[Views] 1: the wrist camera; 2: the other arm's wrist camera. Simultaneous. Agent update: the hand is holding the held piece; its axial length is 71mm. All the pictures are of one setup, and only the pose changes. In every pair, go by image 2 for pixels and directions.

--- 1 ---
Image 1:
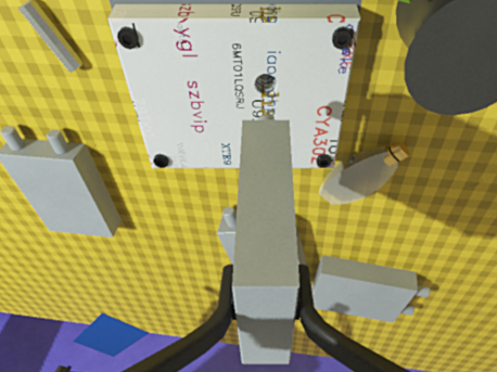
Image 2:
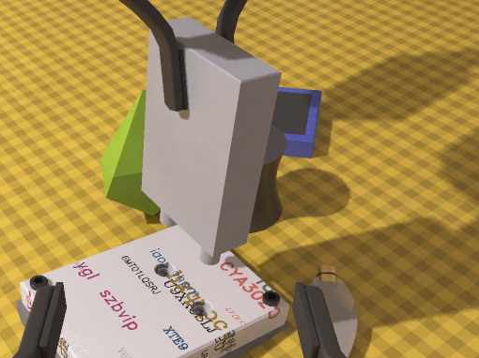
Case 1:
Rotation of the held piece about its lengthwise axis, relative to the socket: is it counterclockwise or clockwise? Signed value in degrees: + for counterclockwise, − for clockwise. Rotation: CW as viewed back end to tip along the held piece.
0

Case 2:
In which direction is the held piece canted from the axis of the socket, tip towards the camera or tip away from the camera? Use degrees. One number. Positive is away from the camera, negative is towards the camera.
0

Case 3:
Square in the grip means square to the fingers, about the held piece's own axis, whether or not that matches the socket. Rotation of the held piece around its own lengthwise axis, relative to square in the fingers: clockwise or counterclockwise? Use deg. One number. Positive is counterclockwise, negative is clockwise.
0

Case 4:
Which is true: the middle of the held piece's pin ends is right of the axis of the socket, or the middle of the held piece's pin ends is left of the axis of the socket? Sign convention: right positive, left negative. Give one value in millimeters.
0.0

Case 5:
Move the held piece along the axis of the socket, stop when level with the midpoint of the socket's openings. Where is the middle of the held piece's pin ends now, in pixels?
(182, 288)

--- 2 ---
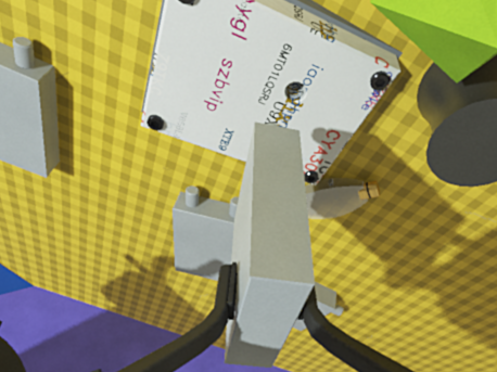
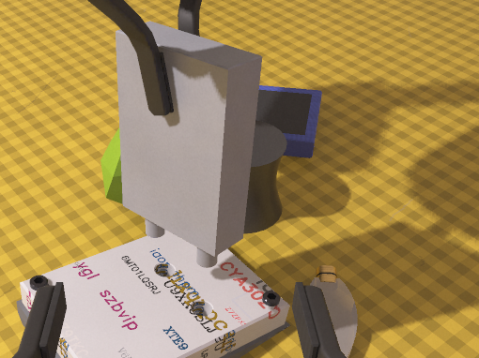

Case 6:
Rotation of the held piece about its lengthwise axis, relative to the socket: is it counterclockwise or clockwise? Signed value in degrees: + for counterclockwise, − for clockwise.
11

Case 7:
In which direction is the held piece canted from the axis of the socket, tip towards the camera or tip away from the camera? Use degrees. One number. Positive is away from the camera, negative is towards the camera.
-4

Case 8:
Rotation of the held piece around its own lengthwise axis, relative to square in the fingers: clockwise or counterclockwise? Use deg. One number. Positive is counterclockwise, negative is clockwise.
-12

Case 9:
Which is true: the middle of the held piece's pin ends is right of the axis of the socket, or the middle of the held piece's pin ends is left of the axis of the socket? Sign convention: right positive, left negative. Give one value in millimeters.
-2.8

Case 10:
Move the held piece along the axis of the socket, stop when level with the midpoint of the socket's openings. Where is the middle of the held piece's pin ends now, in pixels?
(174, 297)
